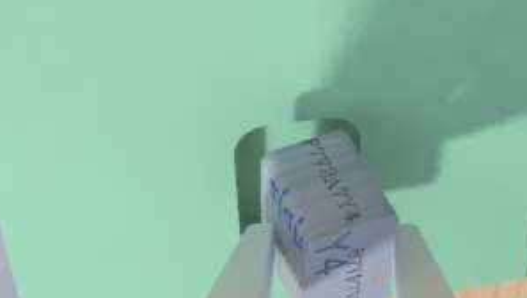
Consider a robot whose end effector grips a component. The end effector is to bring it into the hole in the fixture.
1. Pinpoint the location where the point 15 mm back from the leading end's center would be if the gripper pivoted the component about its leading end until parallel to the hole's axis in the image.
(318, 249)
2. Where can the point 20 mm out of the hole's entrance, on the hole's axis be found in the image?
(317, 265)
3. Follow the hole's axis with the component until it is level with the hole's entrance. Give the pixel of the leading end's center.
(295, 157)
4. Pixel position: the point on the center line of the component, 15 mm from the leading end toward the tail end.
(337, 252)
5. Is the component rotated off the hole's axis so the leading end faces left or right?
left
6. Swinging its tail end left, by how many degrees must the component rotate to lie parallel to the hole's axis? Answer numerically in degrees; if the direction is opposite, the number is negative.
+12
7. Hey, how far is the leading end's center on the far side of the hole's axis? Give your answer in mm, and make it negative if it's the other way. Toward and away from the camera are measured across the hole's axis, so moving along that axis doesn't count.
-8.9
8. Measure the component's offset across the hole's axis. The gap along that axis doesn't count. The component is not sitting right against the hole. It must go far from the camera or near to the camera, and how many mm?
Far from the camera, by 8.9 mm.
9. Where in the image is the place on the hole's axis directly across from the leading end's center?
(307, 224)
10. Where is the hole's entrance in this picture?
(299, 190)
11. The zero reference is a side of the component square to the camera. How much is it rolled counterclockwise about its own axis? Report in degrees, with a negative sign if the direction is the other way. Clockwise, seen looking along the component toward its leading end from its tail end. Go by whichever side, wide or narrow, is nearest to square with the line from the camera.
-19
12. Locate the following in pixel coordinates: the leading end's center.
(303, 190)
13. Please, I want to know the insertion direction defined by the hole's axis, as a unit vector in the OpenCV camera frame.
[-0.21, -0.56, 0.80]
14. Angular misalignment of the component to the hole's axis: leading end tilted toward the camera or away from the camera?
toward
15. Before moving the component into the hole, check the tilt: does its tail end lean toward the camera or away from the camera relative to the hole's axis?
away
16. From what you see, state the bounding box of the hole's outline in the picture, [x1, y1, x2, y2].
[231, 113, 361, 261]
